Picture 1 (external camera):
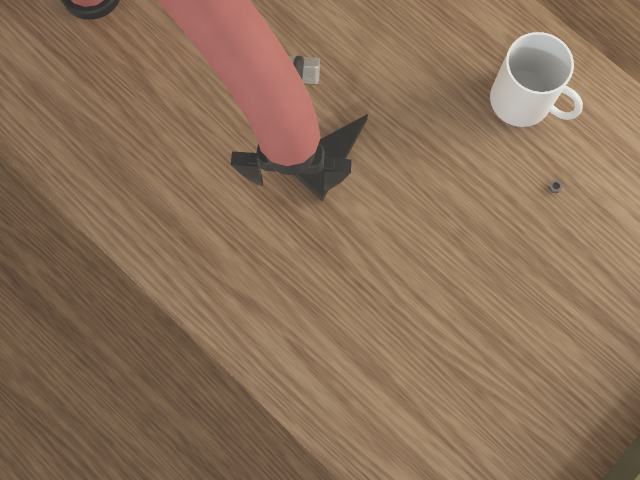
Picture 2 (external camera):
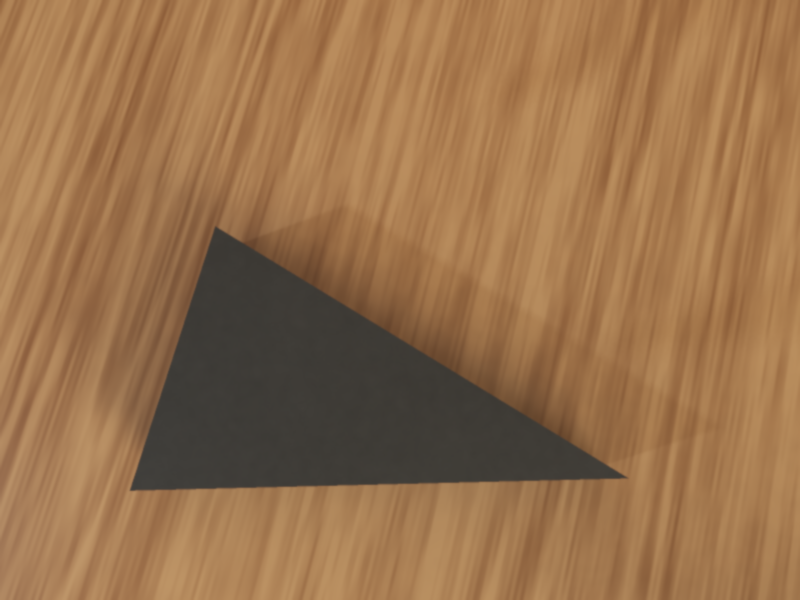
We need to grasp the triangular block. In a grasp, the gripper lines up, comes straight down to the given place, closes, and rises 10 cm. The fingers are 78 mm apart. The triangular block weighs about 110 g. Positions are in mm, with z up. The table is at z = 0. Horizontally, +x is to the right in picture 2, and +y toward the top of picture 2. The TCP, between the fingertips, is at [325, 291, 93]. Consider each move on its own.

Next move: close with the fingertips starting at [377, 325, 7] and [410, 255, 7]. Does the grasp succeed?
No

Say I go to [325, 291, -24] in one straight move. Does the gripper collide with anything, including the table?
Yes.

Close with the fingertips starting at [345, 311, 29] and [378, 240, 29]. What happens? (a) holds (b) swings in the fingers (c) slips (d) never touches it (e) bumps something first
d

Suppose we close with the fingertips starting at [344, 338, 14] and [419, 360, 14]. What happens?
The fingers miss it, and close on air.

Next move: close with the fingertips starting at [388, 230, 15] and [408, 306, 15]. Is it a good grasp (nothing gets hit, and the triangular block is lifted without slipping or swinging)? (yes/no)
no

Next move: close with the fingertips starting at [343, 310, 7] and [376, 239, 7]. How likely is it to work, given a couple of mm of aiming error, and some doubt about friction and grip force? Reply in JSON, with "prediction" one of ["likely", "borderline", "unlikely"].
{"prediction": "borderline"}
